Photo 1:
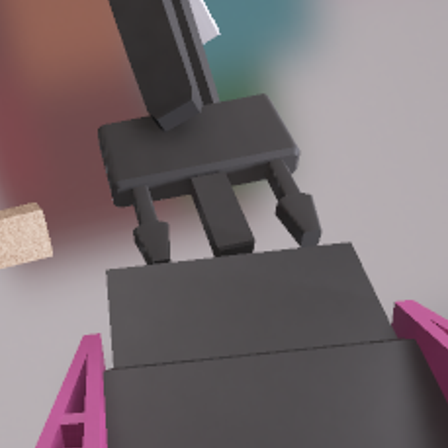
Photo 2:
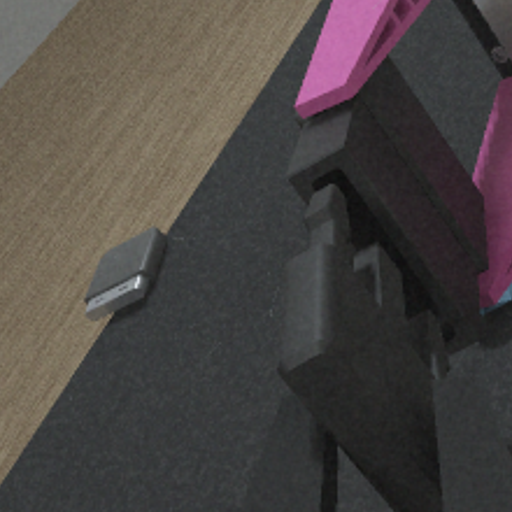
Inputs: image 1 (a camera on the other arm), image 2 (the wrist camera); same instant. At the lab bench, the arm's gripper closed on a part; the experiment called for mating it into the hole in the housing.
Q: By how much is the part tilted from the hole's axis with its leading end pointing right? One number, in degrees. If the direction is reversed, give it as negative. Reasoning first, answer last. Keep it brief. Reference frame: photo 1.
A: Leading end at (236,253)
30 mm back along its center line: (194,149)
If it were straight, that would be at (207,155)
The difference has a component of 11.8 px left
At about 4.86 px/mm, that's 11.8 / 4.86 = 2.4 mm
Its rear end leans asin(2.4 / 30) = 5° that way, so its leading end points right
So: 5
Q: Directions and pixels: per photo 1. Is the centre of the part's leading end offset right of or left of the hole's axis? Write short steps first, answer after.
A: Leading end at (236,253), hole at (225,276)
Gap along the axis ≈ 4.7 mm
Pushed straight in, it lands at (241,272)
Its miss has a component of 17.4 px right
Scale that way ≈ 5.89 px/mm
Offset = 17.4 / 5.89 = 3.0 mm
So: right
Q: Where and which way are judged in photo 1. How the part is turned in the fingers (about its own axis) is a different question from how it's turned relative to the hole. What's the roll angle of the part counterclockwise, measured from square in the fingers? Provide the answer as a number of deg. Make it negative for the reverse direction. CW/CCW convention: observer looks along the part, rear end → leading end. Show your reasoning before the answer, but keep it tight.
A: Across its leading end, its midline runs from (152,269) to (320,237)
Square in the fingers, that would run from (162,290) to (318,212)
So it's rolled about 26° counterclockwise
So: 26
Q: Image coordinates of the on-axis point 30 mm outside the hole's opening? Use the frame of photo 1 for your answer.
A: (197,172)
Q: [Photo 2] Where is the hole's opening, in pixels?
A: (385,261)
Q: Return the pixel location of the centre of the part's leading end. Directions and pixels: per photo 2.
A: (377,261)
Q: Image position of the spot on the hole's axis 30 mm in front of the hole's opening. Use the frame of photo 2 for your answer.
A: (370,387)
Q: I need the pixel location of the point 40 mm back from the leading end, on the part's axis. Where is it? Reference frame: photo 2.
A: (391,467)
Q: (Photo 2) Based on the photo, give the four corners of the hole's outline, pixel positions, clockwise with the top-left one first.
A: (308,182), (339,165), (459,336), (429,351)
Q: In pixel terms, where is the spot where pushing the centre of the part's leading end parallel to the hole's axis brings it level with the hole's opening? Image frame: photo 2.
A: (379,245)
